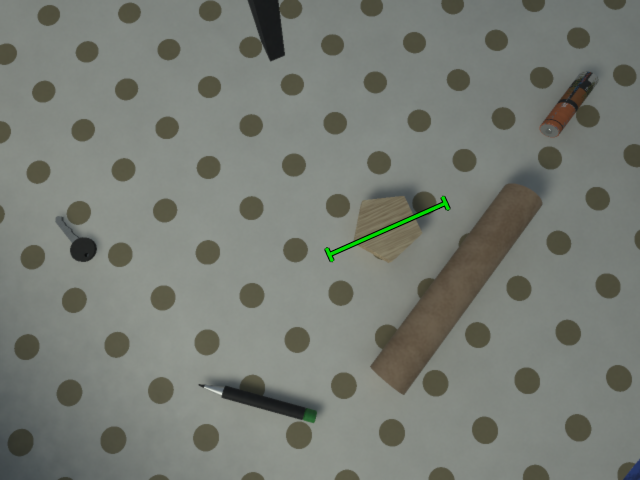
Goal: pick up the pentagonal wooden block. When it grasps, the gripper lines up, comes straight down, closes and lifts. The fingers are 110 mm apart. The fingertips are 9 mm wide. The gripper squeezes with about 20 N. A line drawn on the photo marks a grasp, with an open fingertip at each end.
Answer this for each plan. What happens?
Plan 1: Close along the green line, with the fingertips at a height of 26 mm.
The fingers miss it, and close on air.
